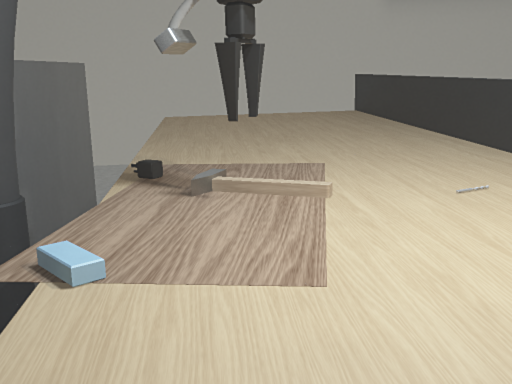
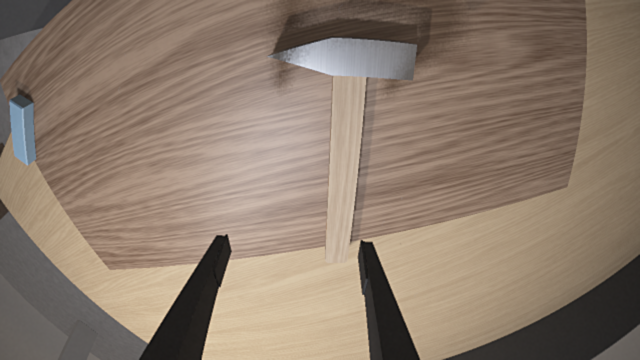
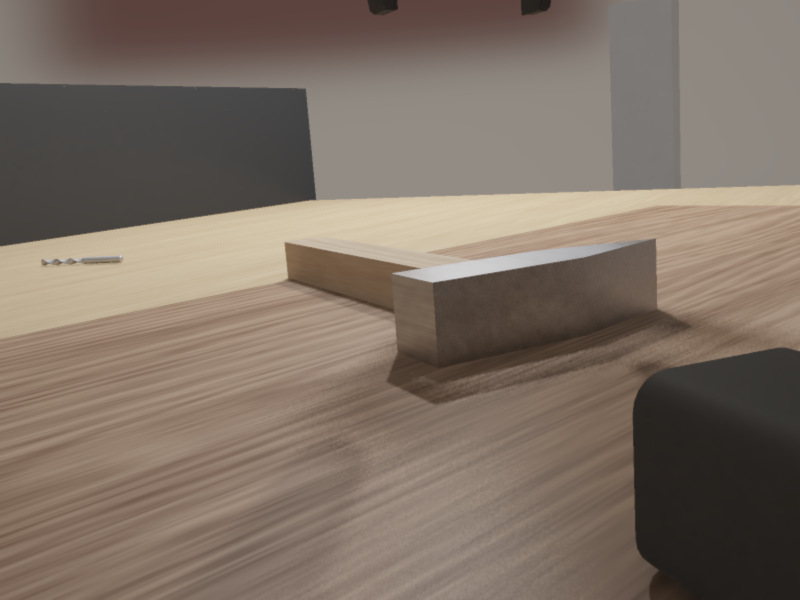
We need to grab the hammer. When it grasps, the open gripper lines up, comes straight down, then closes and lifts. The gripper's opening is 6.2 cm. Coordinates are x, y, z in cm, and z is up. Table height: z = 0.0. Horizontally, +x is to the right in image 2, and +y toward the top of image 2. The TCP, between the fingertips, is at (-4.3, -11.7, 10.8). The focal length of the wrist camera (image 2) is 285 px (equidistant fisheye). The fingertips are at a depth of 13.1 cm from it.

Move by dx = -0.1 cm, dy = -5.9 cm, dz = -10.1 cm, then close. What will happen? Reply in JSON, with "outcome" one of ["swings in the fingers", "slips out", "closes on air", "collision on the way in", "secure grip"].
{"outcome": "collision on the way in"}

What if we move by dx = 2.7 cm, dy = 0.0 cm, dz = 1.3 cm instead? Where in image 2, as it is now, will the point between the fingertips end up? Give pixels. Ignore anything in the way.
(352, 267)

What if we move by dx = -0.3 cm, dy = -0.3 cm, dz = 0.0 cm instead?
(286, 250)

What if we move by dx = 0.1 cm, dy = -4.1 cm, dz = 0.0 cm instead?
(299, 296)

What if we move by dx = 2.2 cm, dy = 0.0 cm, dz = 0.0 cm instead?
(340, 246)
